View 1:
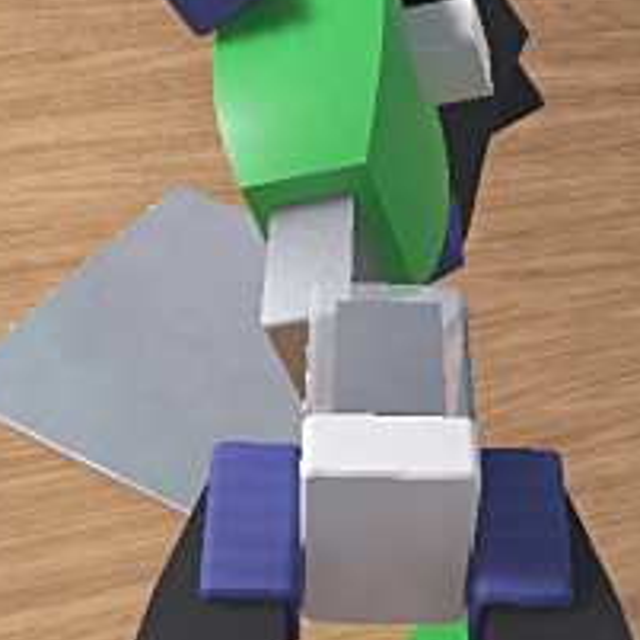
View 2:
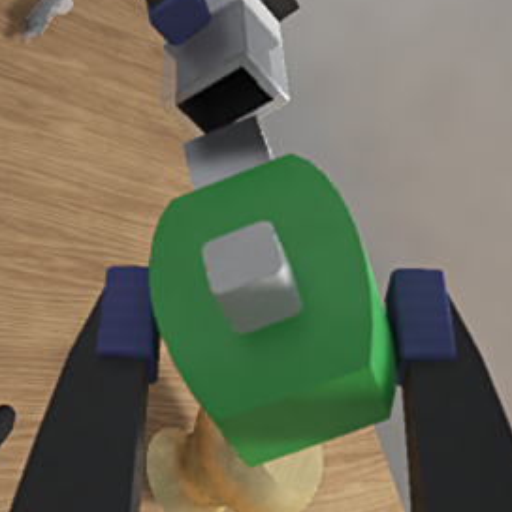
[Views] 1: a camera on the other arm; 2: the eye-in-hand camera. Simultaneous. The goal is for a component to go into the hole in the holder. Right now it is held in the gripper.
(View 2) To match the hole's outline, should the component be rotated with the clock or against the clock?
against
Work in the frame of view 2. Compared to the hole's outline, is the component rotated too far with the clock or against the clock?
with
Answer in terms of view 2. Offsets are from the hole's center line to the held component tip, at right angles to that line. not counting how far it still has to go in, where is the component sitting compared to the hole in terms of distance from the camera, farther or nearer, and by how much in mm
farther, 7 mm
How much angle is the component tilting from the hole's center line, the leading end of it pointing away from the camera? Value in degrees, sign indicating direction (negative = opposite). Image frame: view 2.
6
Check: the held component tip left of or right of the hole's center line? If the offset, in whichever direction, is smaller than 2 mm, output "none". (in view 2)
none
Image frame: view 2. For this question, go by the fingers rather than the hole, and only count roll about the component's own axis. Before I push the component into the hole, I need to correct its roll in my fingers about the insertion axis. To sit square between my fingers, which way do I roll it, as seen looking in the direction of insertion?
Clockwise
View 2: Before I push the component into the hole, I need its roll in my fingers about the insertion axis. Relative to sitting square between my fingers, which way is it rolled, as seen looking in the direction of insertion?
Counterclockwise
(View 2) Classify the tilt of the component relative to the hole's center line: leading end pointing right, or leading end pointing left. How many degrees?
8° left
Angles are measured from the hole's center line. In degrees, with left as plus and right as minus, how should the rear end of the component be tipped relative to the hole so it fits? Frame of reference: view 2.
+8°
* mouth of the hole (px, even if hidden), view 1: x=385, y=361
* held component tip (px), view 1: x=326, y=362
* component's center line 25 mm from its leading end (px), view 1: x=333, y=197
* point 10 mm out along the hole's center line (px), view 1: x=385, y=299
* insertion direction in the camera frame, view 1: [-0.01, 0.70, -0.71]
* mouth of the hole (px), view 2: x=224, y=102
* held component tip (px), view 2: x=227, y=146
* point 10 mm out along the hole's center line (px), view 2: x=226, y=138
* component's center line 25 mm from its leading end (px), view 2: x=252, y=233
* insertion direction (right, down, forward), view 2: [-0.06, -0.78, 0.62]
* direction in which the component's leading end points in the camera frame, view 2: [-0.19, -0.70, 0.69]
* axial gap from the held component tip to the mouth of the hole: 4 mm
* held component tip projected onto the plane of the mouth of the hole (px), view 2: x=226, y=131
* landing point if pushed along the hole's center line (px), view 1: x=325, y=389
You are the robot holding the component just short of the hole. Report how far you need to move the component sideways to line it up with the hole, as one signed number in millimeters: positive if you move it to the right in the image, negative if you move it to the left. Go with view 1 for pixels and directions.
+6 mm
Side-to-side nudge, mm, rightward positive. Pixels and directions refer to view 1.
6 mm
